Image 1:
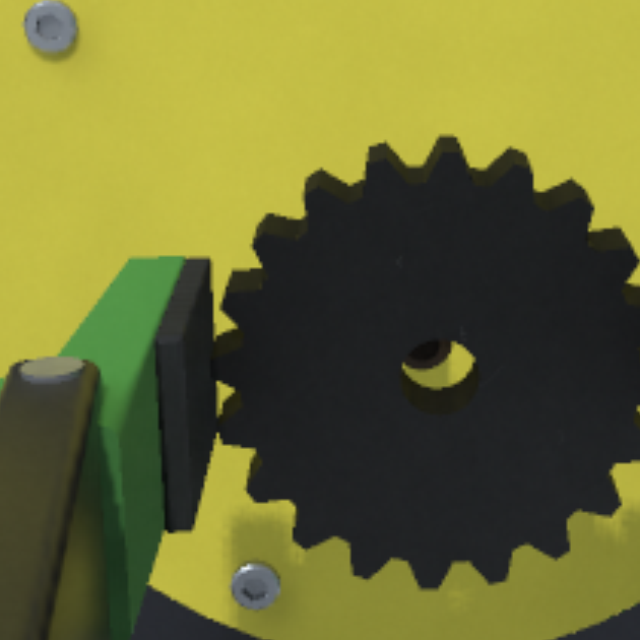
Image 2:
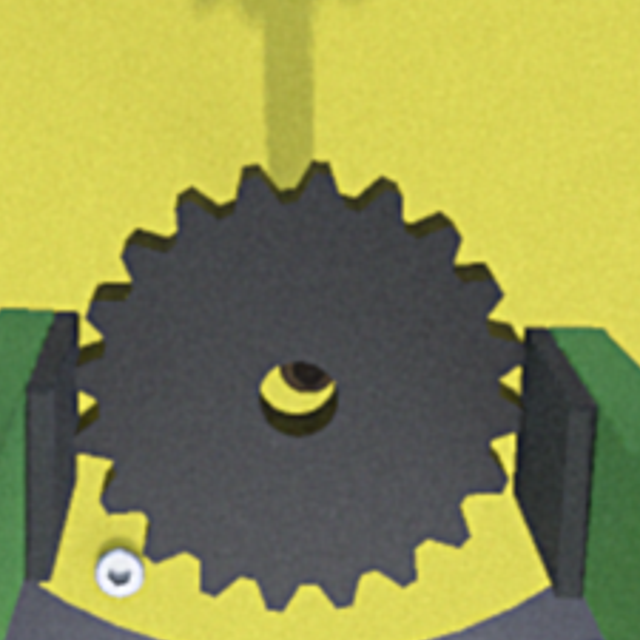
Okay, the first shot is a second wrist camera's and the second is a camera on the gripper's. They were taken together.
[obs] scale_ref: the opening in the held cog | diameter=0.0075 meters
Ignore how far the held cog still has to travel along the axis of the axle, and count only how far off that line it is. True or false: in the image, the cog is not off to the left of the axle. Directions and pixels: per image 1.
True

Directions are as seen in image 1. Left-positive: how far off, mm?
-1.4 mm

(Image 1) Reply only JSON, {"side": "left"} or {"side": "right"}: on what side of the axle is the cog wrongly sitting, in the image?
{"side": "right"}
